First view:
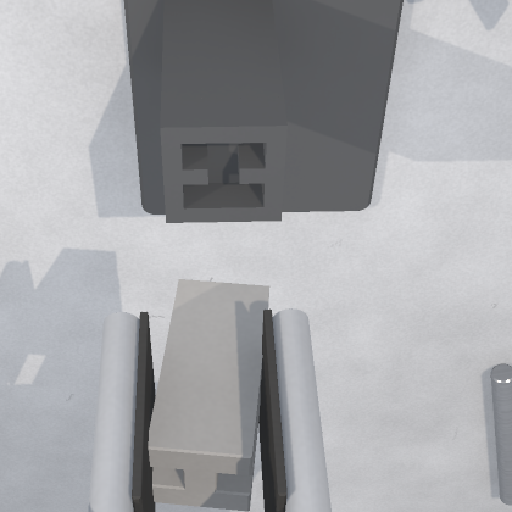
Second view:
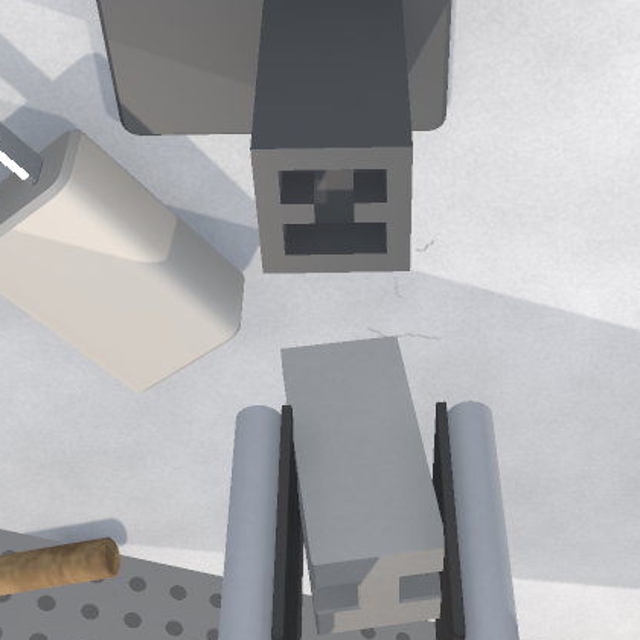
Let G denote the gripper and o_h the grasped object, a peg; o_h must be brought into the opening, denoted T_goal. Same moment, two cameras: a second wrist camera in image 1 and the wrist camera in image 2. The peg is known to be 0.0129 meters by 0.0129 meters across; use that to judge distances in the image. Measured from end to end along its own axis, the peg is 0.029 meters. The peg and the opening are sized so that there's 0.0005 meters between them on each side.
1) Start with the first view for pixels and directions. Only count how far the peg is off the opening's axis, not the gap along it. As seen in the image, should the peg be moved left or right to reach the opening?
Right
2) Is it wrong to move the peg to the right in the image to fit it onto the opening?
No
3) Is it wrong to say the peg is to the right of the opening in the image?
Yes
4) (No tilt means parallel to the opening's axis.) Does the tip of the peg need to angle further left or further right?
Further left
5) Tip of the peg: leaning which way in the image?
Right
